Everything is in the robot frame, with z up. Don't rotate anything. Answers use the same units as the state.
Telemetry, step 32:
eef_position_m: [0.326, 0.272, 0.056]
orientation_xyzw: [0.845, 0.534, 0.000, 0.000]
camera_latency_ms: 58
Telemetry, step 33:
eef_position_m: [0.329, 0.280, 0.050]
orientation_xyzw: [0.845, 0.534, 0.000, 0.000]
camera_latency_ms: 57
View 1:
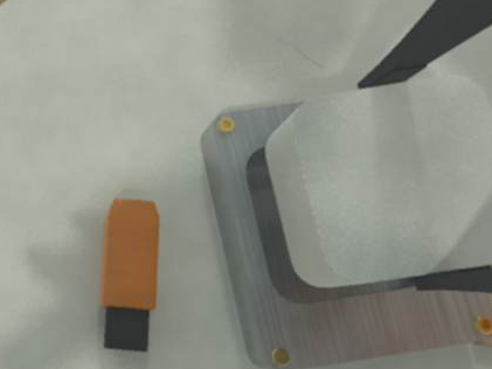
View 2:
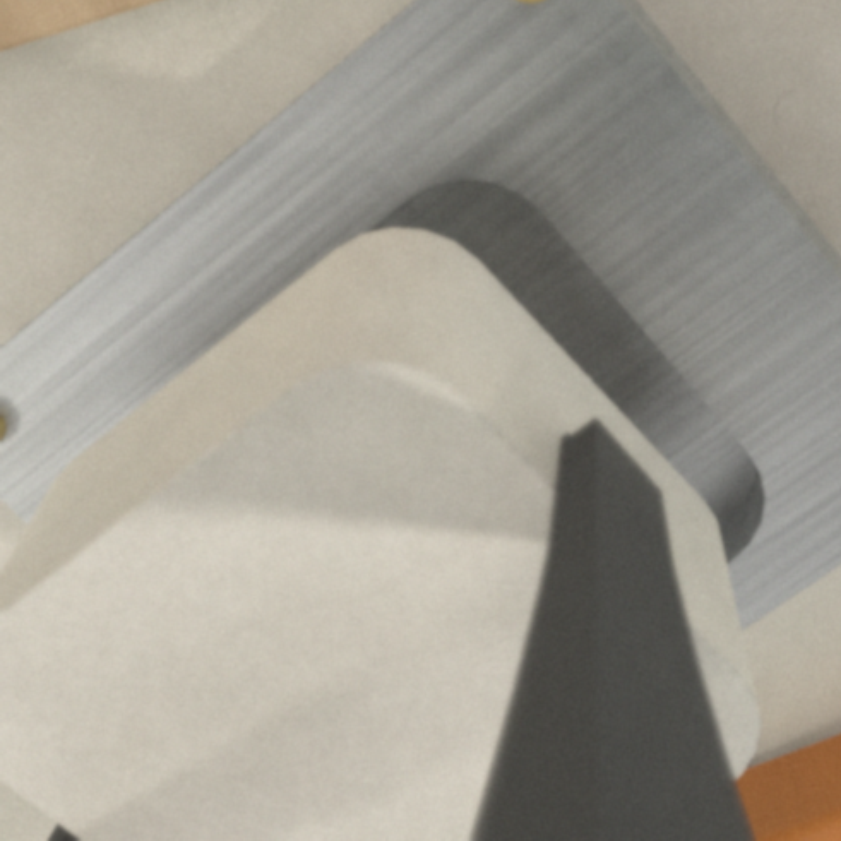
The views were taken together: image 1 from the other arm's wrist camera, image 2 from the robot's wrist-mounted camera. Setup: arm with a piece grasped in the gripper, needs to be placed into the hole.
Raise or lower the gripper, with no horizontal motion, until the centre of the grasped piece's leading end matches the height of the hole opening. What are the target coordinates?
[0.329, 0.280, 0.036]
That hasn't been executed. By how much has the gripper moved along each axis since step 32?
[0.003, 0.008, -0.006]
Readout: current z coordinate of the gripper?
0.050 m
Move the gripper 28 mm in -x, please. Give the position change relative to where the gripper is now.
[-0.028, 0.000, 0.000]
